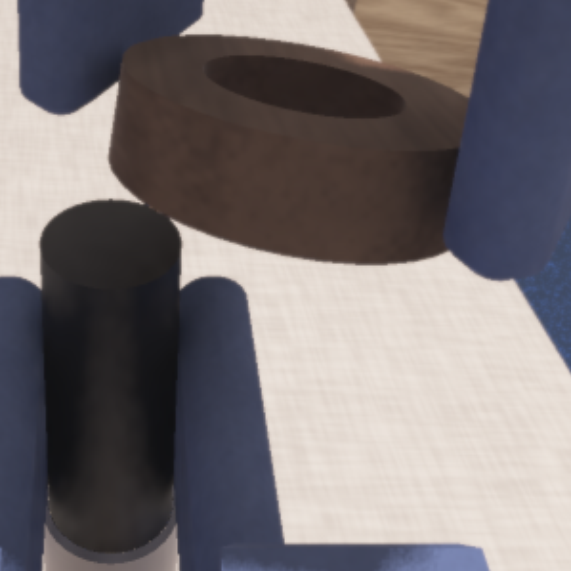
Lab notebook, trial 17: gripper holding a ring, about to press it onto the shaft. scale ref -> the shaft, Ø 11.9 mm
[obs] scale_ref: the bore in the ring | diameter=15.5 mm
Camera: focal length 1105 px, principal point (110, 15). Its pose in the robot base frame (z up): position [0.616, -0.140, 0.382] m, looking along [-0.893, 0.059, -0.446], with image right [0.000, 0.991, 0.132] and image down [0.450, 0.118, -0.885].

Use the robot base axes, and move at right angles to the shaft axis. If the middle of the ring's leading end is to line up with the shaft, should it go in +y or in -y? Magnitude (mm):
-y, 14 mm

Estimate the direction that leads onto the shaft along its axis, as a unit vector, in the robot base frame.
[0.00, 0.13, -0.99]

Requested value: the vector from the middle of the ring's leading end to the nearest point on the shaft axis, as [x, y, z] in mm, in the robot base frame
[-2.2, -13.5, -1.8]

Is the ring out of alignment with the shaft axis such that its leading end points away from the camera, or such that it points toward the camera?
Toward

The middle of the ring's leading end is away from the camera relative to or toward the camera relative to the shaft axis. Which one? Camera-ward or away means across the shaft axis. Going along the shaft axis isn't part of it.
Toward

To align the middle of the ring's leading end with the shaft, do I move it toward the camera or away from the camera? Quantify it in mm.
Away, 1 mm

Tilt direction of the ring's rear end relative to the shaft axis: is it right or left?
Right

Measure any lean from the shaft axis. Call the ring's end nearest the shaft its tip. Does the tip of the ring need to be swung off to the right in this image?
Yes.
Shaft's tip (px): (110, 241)
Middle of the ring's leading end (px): (284, 184)
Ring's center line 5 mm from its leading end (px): (296, 124)
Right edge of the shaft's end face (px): (182, 245)
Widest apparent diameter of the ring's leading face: 369 px
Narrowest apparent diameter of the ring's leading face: 124 px
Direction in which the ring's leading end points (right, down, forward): [-0.14, 0.97, 0.22]
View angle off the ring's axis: 70 deg
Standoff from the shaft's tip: 7 mm
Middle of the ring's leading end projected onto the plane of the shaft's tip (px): (278, 258)
